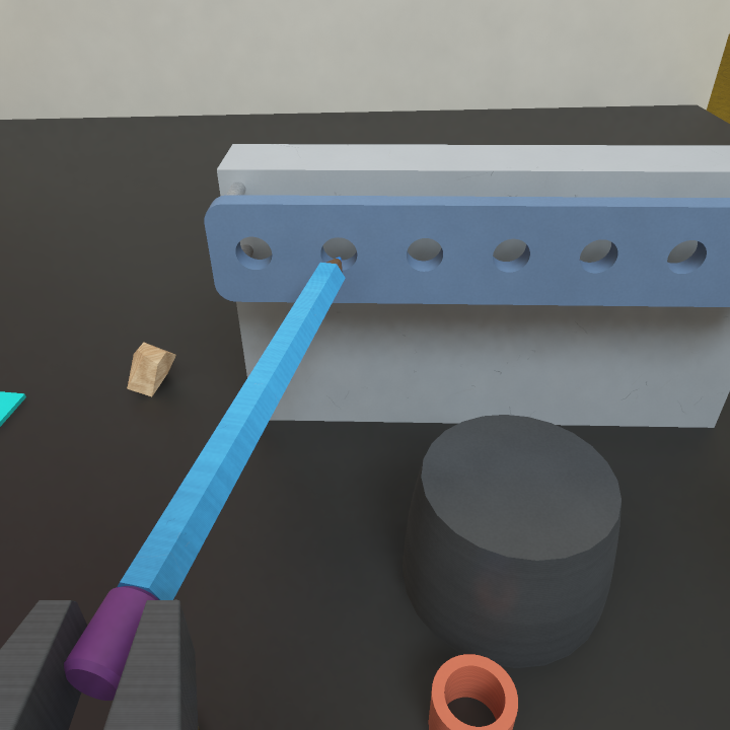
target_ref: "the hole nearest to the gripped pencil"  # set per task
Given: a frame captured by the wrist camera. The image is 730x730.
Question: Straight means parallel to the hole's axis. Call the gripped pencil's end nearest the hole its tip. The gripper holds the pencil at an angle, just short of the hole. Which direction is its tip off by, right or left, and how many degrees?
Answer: Right, 11.0 degrees
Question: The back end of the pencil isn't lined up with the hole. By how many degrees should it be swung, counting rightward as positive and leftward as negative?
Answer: +11.0°
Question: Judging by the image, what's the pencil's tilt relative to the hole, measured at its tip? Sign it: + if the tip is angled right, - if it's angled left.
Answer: 11.0°
